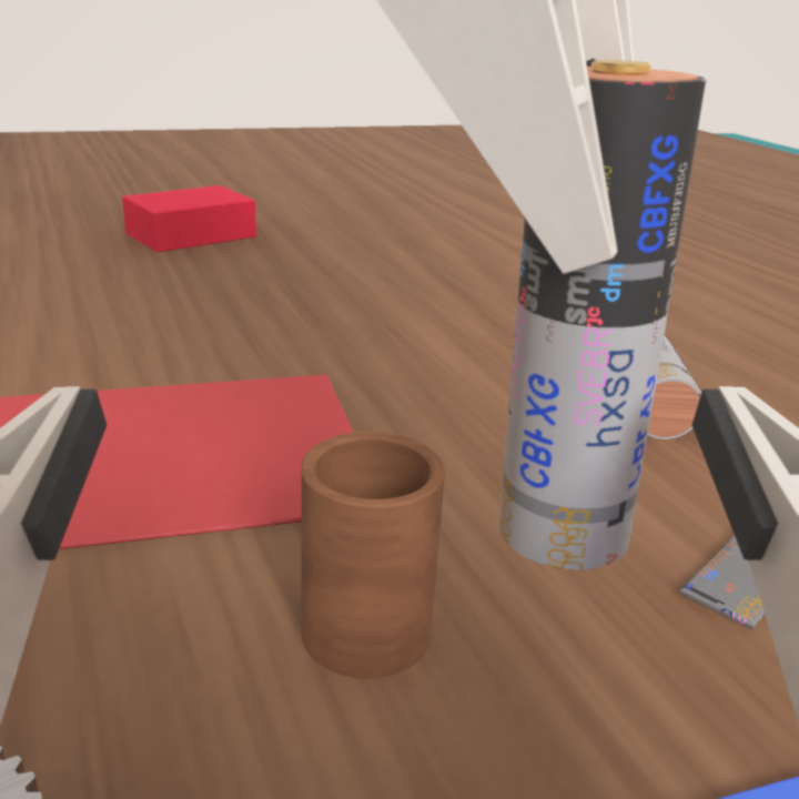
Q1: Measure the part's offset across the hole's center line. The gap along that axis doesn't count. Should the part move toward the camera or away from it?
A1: away
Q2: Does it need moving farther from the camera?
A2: Yes.
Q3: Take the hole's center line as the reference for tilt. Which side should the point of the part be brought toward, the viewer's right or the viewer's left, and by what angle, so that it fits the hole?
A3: The viewer's left, 2°
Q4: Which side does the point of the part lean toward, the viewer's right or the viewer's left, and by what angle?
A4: The viewer's right, 2°
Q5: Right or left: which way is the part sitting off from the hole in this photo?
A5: right
